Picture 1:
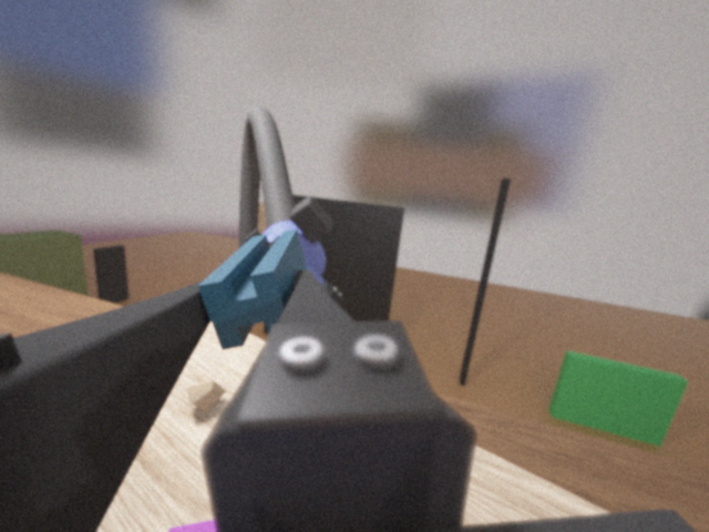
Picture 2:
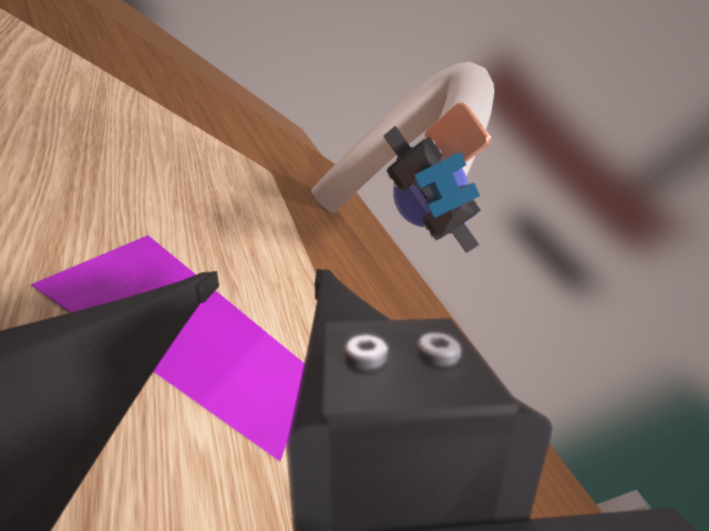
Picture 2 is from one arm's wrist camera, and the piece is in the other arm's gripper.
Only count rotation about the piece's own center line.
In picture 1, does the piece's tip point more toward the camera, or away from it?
away
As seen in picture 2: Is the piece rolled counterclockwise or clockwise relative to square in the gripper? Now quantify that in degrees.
10° clockwise
